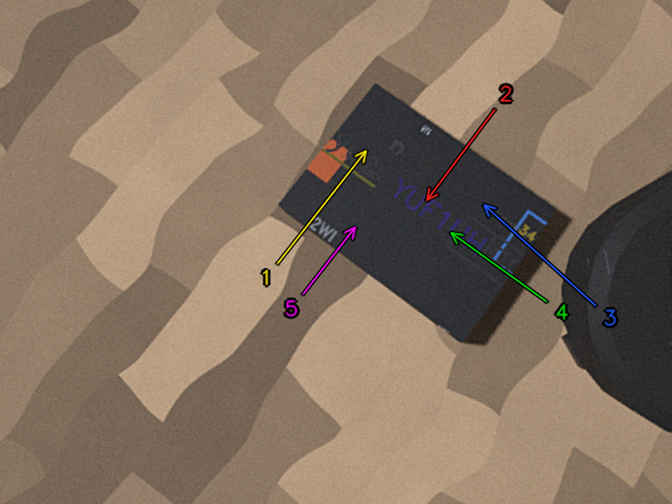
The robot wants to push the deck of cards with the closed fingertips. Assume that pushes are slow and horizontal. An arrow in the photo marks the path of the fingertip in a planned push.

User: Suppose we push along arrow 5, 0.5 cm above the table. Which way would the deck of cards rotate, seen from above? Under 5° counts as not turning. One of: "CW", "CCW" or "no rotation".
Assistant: CW

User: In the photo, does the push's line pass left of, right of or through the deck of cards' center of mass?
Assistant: Left of it

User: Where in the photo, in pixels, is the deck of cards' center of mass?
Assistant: [417, 211]
